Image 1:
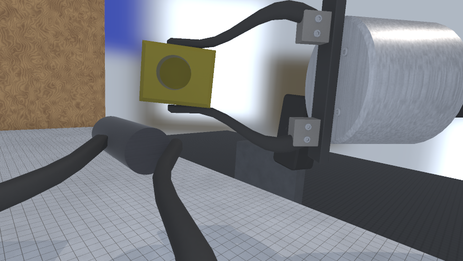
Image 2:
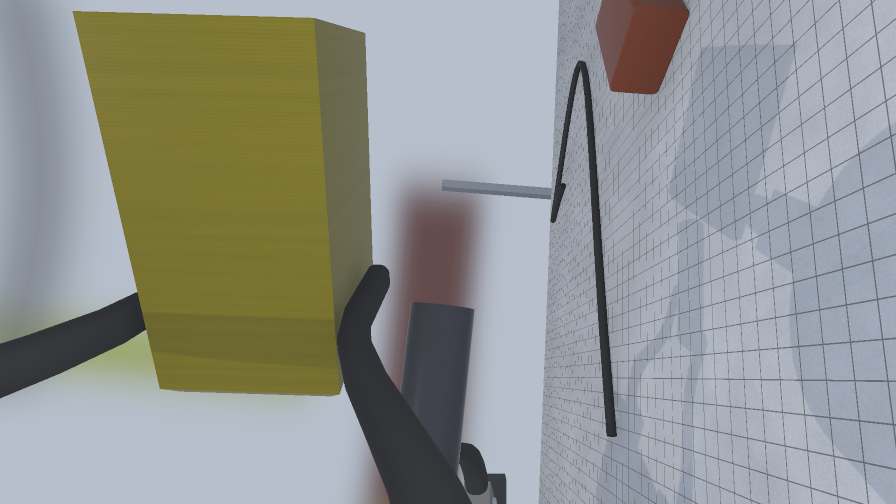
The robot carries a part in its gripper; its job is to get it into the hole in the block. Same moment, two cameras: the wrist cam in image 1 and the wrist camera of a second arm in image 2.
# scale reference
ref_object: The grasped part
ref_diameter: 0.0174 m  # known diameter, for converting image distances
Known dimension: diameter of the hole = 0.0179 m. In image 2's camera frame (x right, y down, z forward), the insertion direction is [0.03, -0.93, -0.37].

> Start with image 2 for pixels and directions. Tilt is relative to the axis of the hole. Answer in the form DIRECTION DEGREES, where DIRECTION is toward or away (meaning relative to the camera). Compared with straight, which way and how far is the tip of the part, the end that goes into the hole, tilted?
away 30

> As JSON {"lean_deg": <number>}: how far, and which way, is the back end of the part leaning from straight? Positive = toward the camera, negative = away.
{"lean_deg": 30}

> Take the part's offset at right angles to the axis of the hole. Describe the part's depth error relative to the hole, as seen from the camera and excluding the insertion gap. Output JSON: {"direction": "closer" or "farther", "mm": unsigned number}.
{"direction": "farther", "mm": 22}

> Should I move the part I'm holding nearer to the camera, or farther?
I should move it nearer.

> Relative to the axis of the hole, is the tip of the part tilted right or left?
Right

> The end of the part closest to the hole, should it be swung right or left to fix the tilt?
It should be swung left.

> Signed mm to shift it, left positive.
38 mm

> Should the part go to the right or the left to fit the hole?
It should go to the left.
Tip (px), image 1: (111, 133)
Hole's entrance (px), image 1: (173, 72)
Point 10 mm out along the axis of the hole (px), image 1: (172, 72)
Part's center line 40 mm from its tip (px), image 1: (141, 147)
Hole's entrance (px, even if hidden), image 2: (283, 337)
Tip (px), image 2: (442, 306)
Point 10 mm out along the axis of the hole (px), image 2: (288, 376)
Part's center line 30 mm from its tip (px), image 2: (429, 420)
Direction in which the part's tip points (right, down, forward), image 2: [0.11, -0.98, 0.17]
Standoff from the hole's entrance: 6 mm
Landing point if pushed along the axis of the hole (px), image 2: (443, 286)
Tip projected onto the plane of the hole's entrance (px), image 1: (114, 131)
